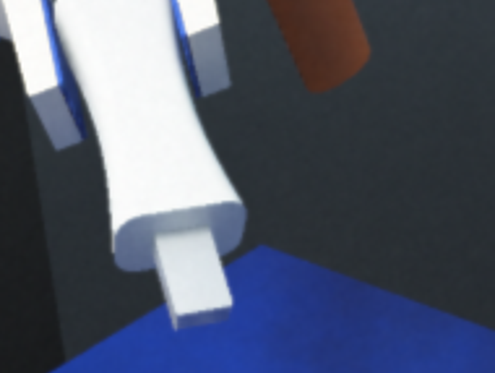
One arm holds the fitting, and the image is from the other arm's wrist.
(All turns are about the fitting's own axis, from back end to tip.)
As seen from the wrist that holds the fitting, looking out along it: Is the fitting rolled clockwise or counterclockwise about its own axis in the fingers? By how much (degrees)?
counterclockwise, 17°

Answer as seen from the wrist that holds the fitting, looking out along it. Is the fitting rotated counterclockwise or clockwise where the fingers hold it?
counterclockwise

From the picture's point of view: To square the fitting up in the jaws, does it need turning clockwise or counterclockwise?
counterclockwise
